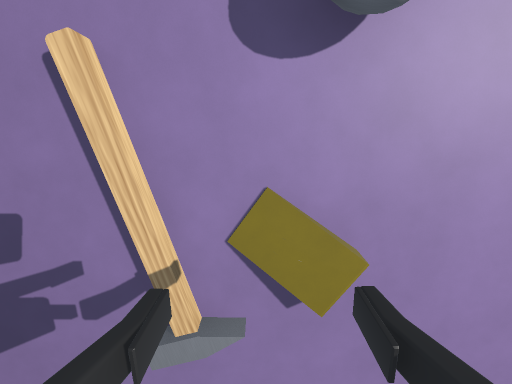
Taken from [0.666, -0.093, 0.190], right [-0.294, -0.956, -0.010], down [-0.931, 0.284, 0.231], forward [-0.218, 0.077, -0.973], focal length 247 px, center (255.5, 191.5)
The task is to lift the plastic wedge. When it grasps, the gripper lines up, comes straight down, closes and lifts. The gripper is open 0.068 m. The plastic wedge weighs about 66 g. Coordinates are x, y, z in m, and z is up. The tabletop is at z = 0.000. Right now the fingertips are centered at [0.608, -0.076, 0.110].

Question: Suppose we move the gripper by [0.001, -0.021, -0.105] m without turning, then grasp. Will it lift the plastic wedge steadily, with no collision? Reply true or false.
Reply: false

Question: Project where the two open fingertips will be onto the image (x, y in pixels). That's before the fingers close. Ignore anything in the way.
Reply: [241, 204] and [329, 203]

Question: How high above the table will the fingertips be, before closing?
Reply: 0.005 m

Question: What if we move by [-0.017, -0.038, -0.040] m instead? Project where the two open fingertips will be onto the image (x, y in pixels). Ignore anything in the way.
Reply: [273, 261] and [401, 259]

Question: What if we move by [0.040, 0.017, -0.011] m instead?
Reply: [102, 207] and [277, 204]

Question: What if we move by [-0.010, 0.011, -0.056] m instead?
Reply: [191, 260] and [303, 258]

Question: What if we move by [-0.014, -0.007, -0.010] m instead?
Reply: [207, 309] and [368, 307]

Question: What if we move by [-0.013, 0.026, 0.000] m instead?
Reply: [120, 346] and [293, 345]

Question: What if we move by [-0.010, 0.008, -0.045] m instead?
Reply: [192, 268] and [313, 266]

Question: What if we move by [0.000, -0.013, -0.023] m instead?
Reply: [215, 263] and [363, 260]

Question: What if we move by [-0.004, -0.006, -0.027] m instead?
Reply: [204, 270] and [346, 268]
